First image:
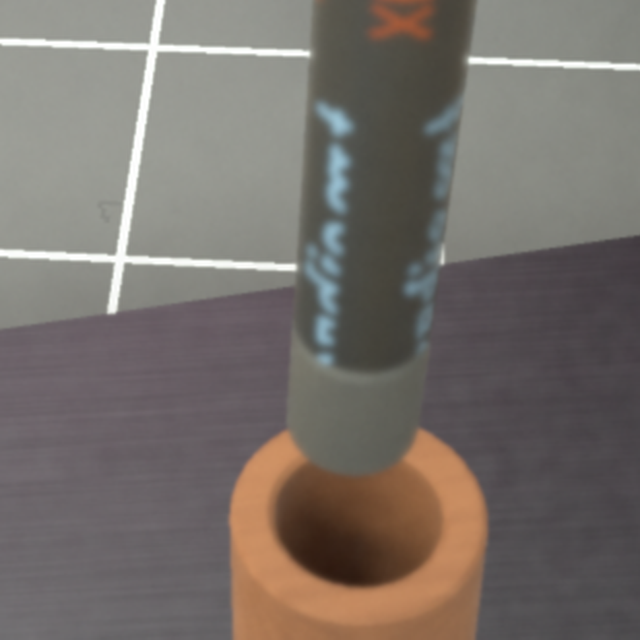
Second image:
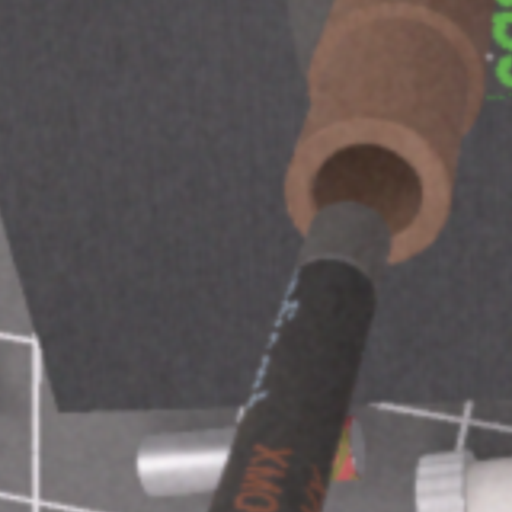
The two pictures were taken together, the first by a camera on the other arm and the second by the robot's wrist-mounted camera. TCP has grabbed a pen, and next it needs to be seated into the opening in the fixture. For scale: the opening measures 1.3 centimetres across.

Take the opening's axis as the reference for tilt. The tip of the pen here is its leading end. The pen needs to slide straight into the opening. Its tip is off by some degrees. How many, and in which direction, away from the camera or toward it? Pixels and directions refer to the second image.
2 degrees, toward the camera.

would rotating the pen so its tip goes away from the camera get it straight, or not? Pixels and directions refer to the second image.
yes

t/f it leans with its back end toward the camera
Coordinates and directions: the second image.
false

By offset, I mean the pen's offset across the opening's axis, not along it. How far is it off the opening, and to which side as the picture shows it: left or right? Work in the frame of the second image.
0.6 mm to the left

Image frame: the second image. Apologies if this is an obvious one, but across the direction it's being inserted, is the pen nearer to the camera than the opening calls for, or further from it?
nearer

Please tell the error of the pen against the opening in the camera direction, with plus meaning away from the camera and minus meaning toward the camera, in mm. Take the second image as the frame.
-0.7 mm
